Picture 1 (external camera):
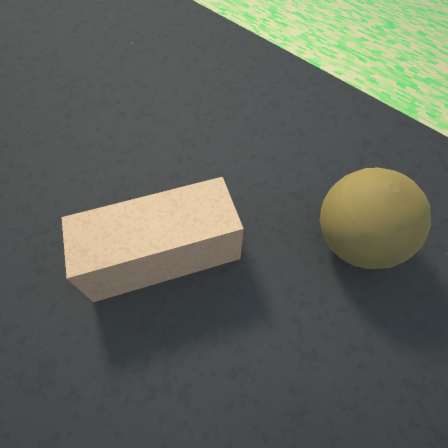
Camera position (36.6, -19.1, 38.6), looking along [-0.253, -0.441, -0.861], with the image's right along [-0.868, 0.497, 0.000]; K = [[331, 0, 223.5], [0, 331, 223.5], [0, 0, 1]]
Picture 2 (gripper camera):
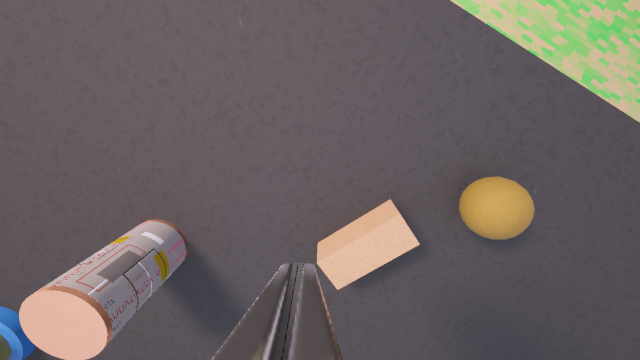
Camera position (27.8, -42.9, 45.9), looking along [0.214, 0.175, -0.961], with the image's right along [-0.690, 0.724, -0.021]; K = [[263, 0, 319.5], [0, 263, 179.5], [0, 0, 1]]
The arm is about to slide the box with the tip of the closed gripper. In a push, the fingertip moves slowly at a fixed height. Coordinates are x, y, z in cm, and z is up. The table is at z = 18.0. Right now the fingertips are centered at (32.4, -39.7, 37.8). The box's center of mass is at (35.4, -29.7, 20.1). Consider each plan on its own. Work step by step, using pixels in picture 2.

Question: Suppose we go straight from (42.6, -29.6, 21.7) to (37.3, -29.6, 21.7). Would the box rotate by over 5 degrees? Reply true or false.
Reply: Center of mass: (364, 243)
Path: (318, 293) to (353, 263)
The line of the push goes through the center of mass.
That leaves almost no lever to turn it.
Answer: false

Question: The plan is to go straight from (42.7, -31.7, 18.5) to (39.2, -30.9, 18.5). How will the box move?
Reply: Center of mass: (364, 243)
Path: (306, 265) to (331, 250)
Looking along the push, its line passes 0.4 cm left of the center of mass.
That leaves almost no lever to turn it.
Answer: It slides along with almost no turn.
